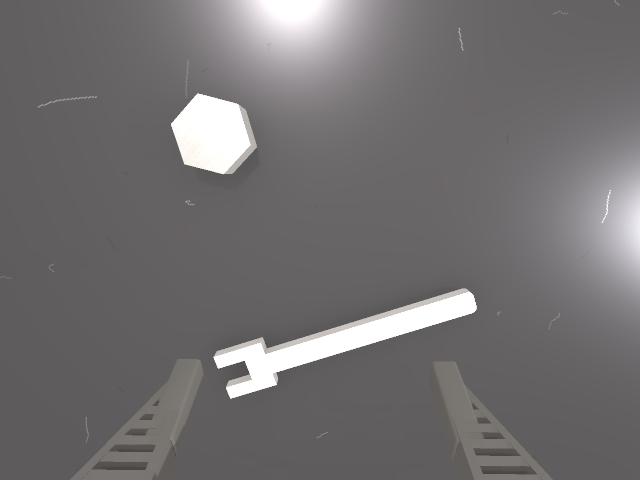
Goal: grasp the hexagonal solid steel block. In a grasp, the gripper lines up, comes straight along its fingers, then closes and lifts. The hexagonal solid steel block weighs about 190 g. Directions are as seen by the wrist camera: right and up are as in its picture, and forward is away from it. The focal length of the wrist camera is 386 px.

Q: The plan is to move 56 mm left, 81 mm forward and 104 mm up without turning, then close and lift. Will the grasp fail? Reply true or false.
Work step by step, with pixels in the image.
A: Open fingertips: (146, 134) and (288, 135)
Their height above the table: 7 mm
Way in: clear.
The fingers overlap it by 16 mm from their tips.
Width at the pads: 40 mm
Once gripped, the pads press on it about 10° from head-on.
Weight: about 190 g
Center of mass: (216, 136)
The pads can hold that.
Answer: false

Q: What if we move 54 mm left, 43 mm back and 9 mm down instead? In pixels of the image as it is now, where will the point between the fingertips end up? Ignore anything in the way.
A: (91, 463)

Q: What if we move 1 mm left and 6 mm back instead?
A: (313, 374)
